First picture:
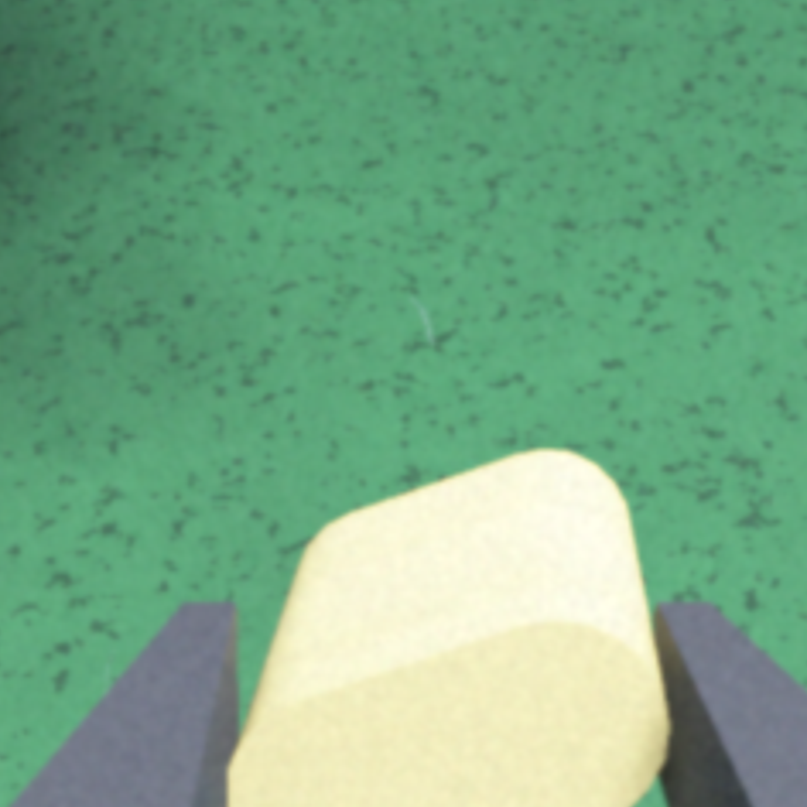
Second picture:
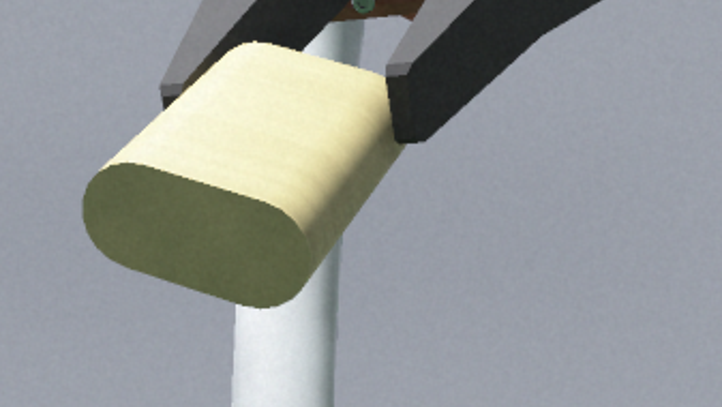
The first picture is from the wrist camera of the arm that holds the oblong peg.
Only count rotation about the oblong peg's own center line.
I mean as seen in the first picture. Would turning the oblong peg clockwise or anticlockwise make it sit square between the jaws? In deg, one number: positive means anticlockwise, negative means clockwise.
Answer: -21

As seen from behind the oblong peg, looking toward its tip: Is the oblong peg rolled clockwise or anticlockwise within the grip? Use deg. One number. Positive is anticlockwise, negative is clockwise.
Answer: 21

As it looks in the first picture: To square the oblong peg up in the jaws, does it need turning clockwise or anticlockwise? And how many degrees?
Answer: 21° clockwise
